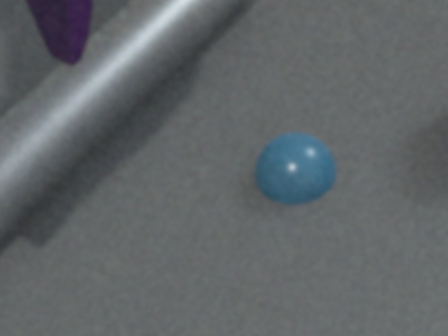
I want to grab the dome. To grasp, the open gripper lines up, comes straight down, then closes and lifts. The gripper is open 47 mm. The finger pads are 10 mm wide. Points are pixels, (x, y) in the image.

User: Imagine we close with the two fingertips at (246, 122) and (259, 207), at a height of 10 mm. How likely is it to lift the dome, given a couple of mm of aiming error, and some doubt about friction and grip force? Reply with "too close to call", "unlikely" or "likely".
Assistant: unlikely
